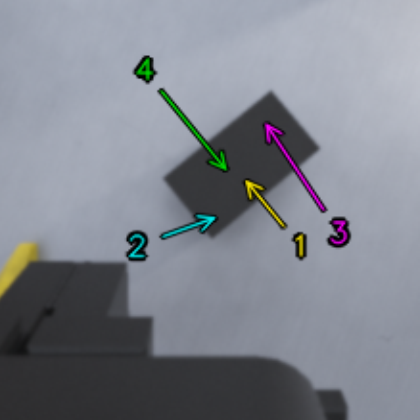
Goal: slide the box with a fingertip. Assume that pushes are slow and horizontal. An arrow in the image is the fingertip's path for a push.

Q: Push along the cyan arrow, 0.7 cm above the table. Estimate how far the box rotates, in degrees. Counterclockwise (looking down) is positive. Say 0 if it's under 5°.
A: 28
